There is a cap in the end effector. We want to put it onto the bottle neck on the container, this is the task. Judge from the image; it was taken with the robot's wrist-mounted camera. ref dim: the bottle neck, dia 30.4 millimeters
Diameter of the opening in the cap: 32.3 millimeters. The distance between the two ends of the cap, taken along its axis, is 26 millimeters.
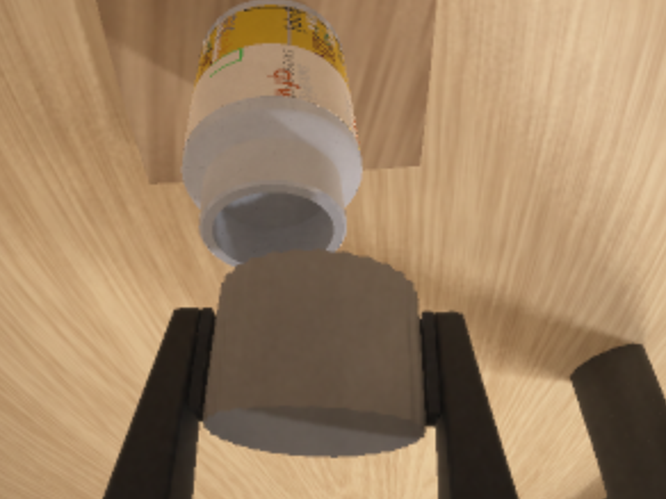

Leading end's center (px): [318, 300]
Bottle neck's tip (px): [273, 233]
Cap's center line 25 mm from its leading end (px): [314, 430]
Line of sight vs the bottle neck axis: 51 deg
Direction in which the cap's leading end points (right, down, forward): [0.00, -0.69, 0.73]
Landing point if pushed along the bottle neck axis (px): [312, 230]
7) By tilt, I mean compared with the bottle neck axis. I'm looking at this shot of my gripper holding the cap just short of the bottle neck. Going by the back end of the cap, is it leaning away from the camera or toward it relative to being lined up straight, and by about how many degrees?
Away from the camera, 5°
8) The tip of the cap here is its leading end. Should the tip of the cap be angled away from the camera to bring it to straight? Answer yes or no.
yes
